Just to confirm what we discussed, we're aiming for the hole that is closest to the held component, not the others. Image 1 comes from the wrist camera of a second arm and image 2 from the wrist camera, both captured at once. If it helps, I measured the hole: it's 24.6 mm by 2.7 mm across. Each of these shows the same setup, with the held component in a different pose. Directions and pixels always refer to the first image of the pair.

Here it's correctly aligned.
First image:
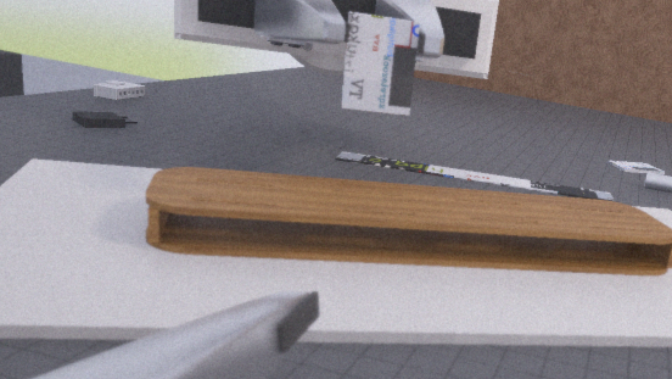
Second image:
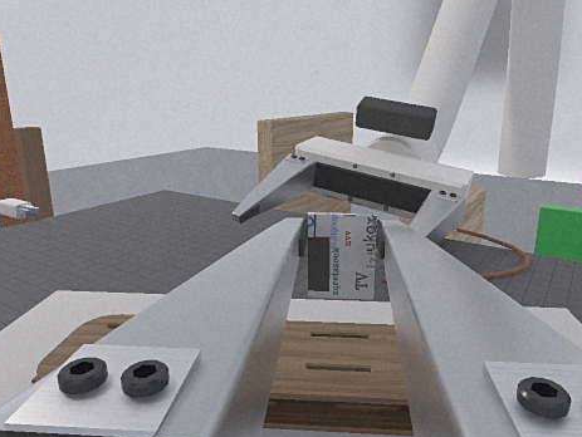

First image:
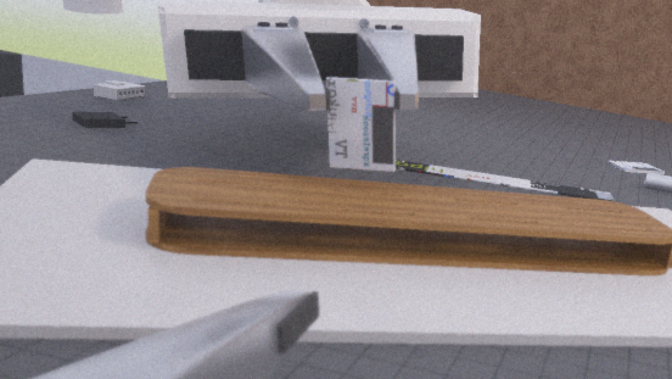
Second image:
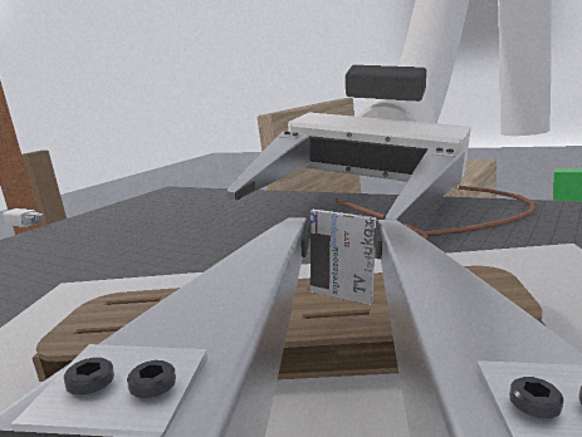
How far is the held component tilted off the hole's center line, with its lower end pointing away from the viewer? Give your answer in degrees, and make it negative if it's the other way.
2

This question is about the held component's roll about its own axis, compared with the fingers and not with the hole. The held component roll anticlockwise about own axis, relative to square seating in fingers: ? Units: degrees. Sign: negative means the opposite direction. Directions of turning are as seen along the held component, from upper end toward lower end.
-22

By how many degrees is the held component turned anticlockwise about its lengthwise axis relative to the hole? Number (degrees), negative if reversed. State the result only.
-22

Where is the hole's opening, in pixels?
(367, 192)

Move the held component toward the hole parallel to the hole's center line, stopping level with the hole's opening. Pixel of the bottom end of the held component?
(360, 190)

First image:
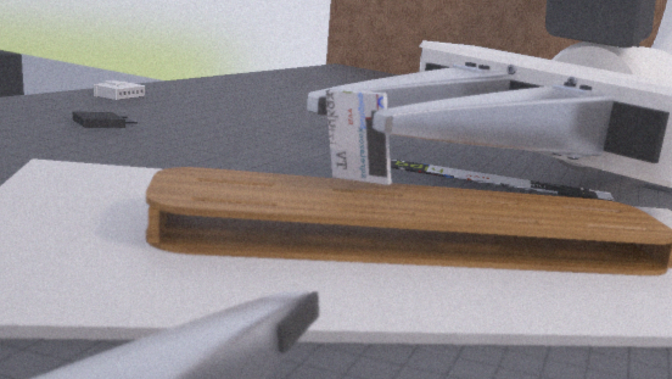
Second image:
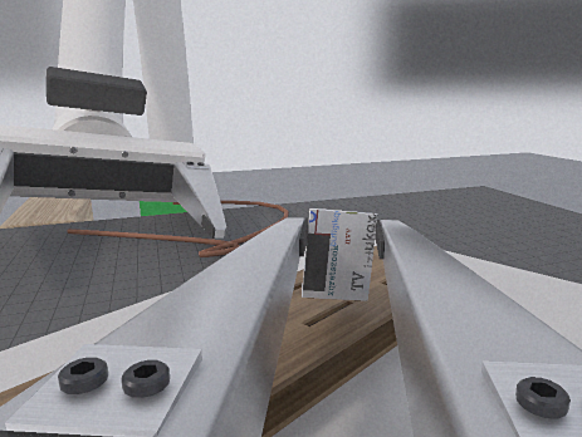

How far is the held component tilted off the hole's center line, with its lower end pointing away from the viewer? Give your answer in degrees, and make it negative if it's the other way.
2

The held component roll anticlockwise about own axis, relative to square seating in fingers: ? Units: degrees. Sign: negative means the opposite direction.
11

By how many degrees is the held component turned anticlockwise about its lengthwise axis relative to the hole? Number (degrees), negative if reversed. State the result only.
-41

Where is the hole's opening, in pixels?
(367, 192)

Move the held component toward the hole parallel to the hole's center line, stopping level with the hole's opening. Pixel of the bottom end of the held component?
(360, 191)
